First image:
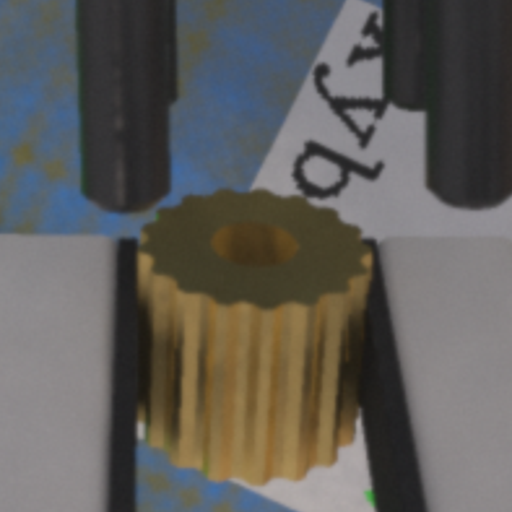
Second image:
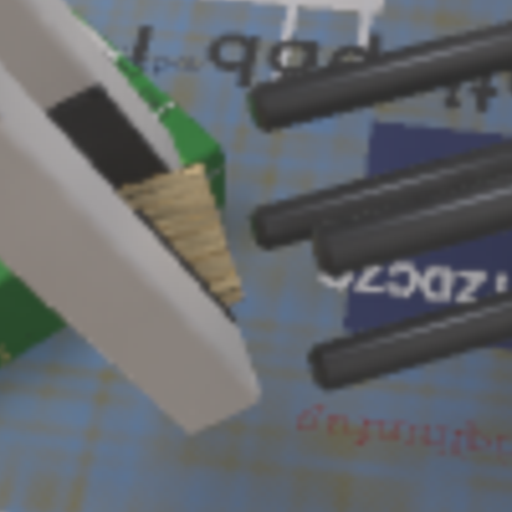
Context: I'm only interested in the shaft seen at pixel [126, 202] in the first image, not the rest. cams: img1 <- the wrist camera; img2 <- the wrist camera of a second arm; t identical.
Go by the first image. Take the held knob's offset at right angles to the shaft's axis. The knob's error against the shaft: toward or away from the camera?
Away
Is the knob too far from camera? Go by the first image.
Yes
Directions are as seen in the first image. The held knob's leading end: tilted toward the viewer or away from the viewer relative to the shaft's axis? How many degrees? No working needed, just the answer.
9° toward
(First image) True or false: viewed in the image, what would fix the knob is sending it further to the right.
False
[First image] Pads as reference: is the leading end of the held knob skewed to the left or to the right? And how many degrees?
1° right
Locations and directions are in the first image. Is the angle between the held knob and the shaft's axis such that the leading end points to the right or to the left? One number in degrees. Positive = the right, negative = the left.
3
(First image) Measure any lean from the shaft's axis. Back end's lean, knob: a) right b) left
b
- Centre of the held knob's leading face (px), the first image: (254, 244)
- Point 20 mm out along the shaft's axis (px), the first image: (133, 465)
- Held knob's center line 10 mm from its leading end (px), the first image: (248, 352)
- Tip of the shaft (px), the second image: (252, 110)
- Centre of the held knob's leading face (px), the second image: (222, 231)
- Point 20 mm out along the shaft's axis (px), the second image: (100, 148)
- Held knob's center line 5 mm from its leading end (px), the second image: (185, 243)
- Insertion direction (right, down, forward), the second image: [0.95, -0.25, 0.19]
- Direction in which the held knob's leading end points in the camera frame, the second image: [0.95, -0.30, 0.03]
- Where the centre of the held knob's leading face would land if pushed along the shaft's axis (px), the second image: (276, 217)
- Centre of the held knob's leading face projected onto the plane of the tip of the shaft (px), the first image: (253, 155)
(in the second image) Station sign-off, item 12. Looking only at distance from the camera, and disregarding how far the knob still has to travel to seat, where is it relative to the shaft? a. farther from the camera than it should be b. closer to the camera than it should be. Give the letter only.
a
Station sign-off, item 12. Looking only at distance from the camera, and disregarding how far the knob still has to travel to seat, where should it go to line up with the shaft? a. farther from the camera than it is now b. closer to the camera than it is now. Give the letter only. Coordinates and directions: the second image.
b
